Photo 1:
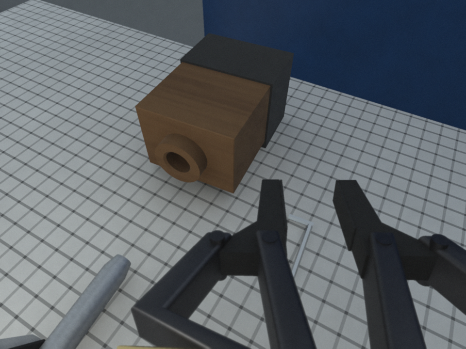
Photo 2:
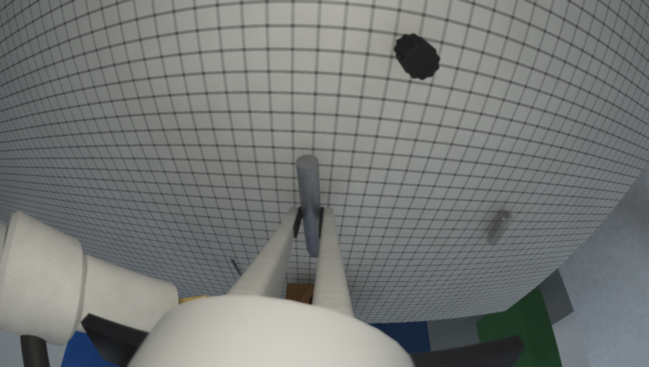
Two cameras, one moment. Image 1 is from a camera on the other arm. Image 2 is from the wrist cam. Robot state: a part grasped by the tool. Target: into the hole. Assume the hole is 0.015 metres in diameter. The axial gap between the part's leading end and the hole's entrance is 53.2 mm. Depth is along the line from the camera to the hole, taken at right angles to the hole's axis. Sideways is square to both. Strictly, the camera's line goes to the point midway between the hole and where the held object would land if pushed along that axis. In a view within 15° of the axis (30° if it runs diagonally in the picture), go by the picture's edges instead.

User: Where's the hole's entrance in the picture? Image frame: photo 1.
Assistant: (176, 163)
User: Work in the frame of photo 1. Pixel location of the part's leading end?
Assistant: (123, 259)
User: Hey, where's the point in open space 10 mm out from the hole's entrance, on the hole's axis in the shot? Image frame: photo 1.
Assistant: (166, 176)
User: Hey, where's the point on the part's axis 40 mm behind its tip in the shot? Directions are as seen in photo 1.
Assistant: (63, 340)
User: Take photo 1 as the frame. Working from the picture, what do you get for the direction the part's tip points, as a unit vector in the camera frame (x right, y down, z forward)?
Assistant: [0.42, -0.68, 0.59]
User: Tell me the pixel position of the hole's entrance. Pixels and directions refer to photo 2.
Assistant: (317, 299)
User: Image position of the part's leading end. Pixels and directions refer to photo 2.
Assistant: (315, 253)
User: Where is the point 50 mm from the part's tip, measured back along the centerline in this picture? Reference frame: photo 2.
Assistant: (311, 209)
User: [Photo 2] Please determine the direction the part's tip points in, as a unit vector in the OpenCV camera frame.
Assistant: [0.02, 0.71, 0.70]
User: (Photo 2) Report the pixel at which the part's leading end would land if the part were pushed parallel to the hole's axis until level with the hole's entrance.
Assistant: (317, 283)
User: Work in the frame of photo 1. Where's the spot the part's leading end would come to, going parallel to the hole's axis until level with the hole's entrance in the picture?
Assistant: (180, 182)
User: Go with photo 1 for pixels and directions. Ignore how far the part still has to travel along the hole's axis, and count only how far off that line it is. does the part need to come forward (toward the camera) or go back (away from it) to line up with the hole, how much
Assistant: forward, 14.0 mm
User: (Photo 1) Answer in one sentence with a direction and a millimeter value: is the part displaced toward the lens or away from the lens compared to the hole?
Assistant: It is displaced 14.0 mm away from the lens.
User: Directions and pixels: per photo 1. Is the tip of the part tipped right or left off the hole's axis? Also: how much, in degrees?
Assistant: 0°
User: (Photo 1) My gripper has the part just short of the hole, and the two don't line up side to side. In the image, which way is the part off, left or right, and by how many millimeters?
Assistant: Right, 8.0 mm
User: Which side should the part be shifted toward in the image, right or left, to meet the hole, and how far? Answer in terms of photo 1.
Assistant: Left, 8.0 mm
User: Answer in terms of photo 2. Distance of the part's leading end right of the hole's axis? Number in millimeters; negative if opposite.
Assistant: 1.9
